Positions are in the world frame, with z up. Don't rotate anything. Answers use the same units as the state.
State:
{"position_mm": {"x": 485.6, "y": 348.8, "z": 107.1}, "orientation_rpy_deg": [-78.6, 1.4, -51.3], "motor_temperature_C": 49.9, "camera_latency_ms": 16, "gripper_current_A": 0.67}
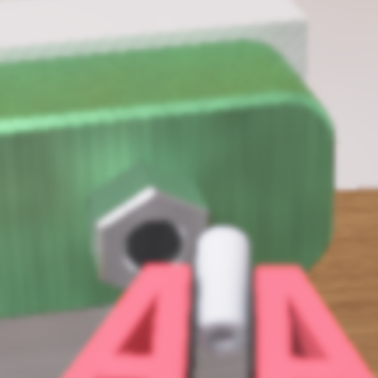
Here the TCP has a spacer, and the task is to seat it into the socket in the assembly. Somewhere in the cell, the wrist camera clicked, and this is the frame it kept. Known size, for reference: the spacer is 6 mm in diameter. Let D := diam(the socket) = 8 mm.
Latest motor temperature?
49.9 C

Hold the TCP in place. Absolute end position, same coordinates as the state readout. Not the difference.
{"x": 485.6, "y": 348.8, "z": 107.1}
